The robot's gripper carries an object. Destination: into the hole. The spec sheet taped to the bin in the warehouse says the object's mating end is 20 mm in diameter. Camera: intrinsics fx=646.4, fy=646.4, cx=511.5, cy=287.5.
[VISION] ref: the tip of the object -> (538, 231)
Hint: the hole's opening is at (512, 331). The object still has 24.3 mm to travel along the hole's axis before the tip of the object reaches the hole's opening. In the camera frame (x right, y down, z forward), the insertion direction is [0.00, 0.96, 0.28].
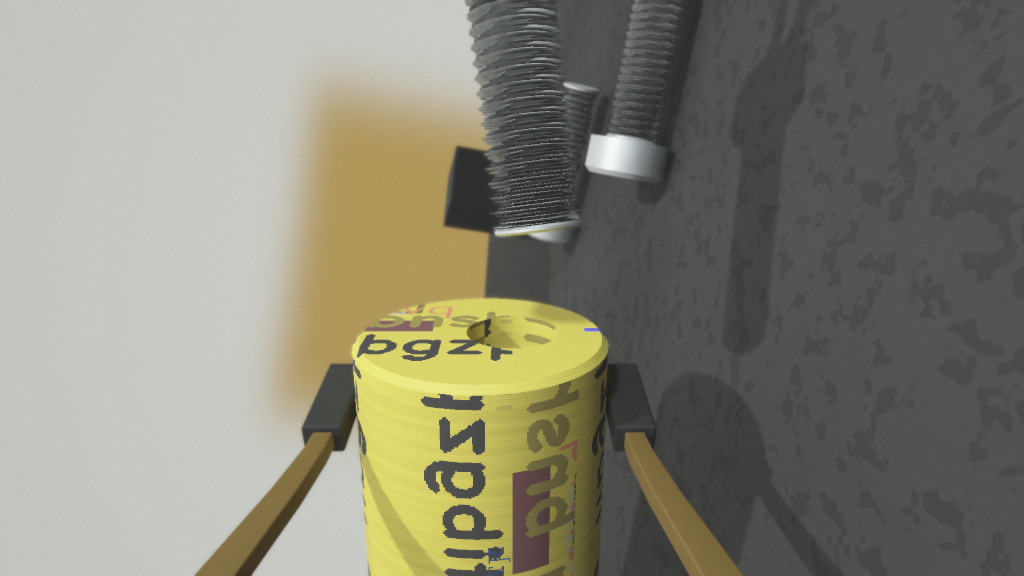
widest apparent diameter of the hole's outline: 92 px
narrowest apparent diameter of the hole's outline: 32 px
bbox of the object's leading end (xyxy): [498, 226, 580, 236]
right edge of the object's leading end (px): (580, 226)
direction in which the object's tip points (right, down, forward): [0.12, 0.99, 0.11]
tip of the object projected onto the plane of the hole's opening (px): (537, 335)
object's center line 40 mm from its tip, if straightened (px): (541, 35)
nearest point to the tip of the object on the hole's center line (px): (512, 228)
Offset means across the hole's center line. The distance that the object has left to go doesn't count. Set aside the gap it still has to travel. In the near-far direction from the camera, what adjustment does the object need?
Move it farther from the camera.
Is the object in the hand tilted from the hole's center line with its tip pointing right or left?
right
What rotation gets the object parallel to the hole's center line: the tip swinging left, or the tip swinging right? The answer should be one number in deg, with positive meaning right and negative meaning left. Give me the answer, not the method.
-7
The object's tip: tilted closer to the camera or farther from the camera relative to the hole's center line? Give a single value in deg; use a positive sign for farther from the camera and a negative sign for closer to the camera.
-10
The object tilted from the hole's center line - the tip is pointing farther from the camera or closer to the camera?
closer
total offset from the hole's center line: 6.5 mm
